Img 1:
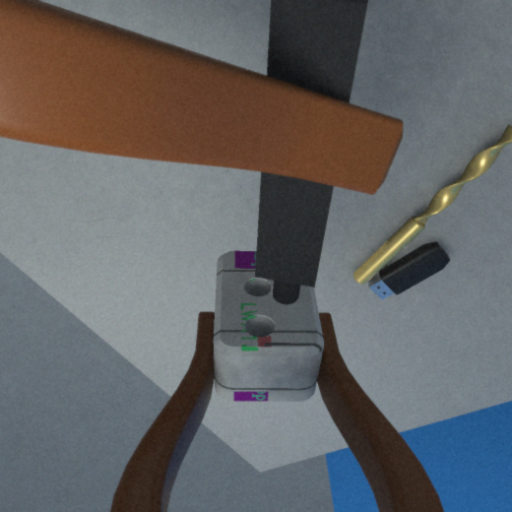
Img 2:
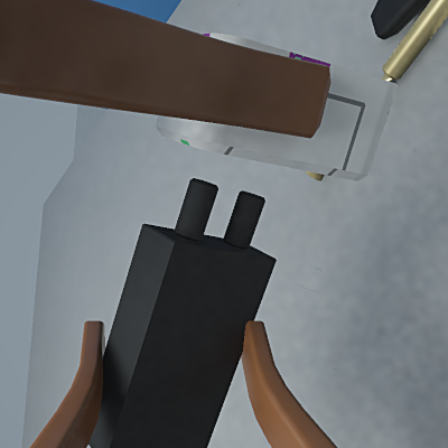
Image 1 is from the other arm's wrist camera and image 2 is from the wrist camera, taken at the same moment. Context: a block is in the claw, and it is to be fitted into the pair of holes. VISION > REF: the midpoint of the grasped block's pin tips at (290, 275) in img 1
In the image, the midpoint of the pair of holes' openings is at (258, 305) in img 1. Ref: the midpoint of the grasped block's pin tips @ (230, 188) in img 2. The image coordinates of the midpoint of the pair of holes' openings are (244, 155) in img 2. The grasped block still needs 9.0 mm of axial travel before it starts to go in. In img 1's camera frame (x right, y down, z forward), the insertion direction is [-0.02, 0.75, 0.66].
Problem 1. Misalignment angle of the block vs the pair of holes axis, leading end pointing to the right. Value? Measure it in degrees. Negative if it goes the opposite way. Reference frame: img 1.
-1
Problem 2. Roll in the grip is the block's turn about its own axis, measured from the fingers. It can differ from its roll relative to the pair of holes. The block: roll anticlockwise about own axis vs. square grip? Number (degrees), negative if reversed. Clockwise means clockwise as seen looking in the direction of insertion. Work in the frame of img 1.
-31
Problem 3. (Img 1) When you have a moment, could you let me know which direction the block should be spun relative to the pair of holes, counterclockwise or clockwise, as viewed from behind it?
Counterclockwise
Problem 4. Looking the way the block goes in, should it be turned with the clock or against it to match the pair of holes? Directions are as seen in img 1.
Against it
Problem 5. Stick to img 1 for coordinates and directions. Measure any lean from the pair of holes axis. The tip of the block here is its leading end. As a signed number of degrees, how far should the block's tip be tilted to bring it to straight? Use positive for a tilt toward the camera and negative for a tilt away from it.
+5°
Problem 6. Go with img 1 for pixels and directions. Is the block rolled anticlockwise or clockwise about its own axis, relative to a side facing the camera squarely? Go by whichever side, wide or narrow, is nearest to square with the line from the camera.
clockwise
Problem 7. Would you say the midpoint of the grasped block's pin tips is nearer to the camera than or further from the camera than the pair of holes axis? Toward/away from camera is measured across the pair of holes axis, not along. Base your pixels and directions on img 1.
further
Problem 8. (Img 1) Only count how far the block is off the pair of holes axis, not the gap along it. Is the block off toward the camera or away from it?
away
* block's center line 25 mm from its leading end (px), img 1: (299, 204)
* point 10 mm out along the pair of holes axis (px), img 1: (260, 279)
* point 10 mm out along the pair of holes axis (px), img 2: (233, 197)
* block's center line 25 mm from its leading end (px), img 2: (199, 279)
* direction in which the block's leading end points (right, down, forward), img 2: [0.29, -0.92, -0.26]
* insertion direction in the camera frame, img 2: [0.21, -0.93, -0.29]
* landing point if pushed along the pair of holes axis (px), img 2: (238, 152)
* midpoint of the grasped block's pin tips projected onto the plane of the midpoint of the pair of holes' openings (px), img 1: (287, 298)
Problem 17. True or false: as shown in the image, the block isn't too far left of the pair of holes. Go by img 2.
False
